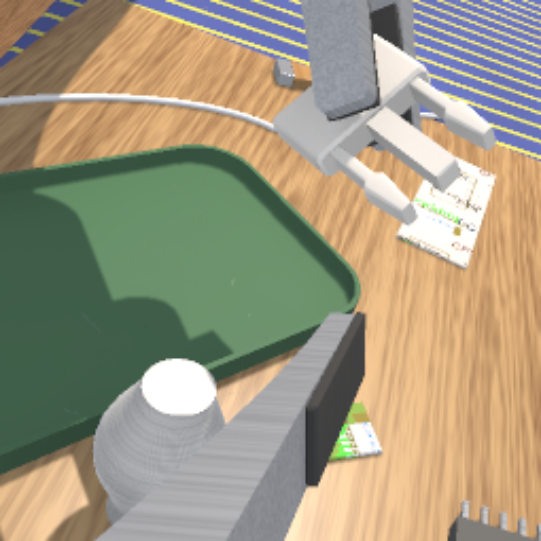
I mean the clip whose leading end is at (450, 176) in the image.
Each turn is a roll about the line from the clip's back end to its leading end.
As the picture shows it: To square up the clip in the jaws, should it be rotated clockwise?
no
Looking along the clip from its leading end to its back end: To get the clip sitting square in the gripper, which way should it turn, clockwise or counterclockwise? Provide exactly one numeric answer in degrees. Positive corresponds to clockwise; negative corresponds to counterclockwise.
-18
